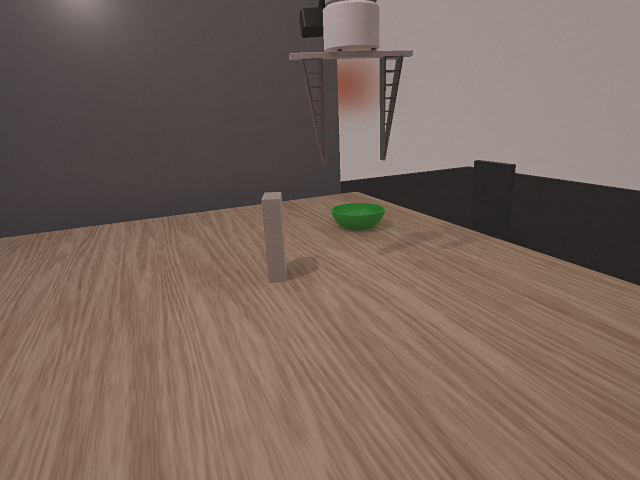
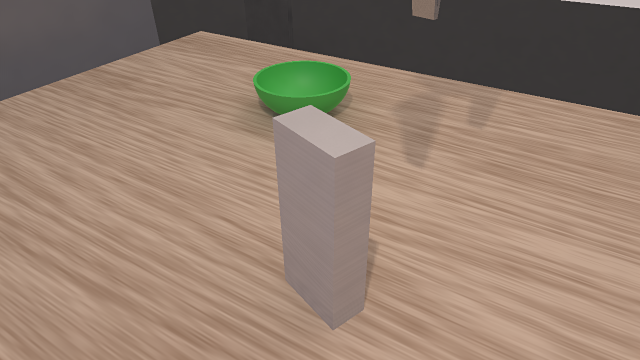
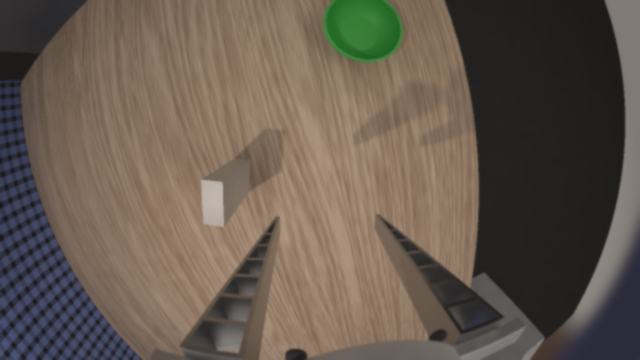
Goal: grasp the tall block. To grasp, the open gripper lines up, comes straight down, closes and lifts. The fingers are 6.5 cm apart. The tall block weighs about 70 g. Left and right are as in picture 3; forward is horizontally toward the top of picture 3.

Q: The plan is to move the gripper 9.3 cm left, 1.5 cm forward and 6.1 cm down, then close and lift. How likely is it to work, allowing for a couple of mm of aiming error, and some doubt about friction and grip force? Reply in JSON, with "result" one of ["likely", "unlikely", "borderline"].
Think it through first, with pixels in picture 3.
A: Open fingertips: [193, 180] and [256, 179]
Their height above the table: 6.7 cm
Way in: clear.
The fingers overlap it by 2.9 cm from their tips.
Width at the pads: 2.0 cm
Once gripped, the pads press on it head-on.
Weight: about 70 g
Center of mass: [229, 187], 1.3 cm horizontally from the middle of where it's gripped
The pads can hold that.
Answer: {"result": "likely"}

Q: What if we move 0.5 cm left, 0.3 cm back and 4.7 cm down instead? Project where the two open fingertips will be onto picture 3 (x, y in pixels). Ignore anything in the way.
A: [280, 202] and [354, 201]

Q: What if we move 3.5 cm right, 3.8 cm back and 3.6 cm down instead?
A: [327, 243] and [396, 239]
